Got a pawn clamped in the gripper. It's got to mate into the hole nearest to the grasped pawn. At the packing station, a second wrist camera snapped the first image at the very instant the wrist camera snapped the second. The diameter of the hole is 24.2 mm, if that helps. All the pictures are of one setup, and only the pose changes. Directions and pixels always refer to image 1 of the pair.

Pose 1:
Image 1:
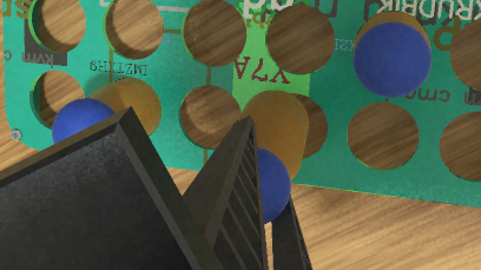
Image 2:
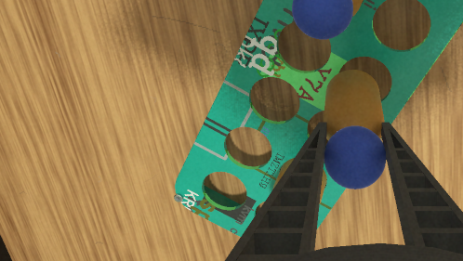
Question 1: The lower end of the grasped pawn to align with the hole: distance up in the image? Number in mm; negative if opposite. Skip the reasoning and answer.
-3

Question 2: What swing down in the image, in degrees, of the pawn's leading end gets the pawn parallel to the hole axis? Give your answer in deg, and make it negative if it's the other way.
7

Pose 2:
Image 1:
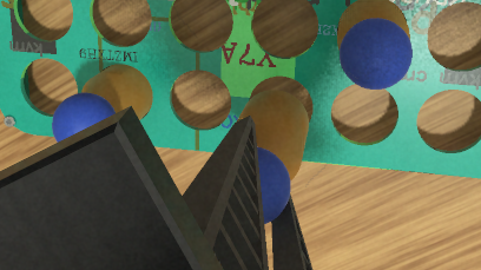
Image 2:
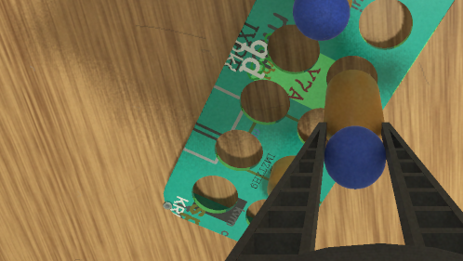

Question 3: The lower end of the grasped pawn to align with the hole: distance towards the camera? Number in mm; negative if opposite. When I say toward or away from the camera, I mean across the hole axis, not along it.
0

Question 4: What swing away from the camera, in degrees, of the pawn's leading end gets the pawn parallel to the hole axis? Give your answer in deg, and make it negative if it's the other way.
0
